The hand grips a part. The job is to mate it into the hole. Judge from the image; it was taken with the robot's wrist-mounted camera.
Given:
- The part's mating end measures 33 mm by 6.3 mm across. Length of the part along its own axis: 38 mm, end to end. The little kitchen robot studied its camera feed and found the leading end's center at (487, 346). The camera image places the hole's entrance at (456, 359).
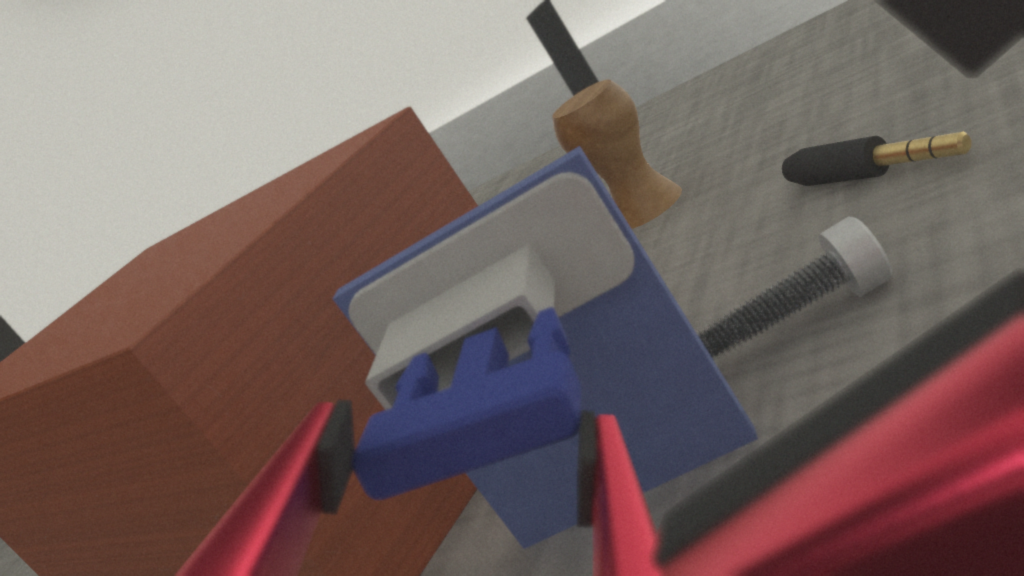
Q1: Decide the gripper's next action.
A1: Tilt the part's rear end 2° away from the camera, pivoting on its leading end. Turn it 9° counterclockwise, as seen from its rear end. Shift the part 5 mm left and 5 mm away from the camera. Then slide it straight in.
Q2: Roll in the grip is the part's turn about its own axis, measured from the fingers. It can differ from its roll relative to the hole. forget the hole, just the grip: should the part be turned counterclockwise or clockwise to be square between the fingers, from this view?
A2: clockwise
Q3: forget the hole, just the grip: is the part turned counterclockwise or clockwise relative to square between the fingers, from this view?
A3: counterclockwise
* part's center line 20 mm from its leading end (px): (475, 395)
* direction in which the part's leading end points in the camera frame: [0.08, -0.36, 0.93]
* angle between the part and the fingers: 3°
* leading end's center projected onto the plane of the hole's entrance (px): (488, 343)
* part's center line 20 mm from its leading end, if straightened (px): (477, 399)
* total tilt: 3°
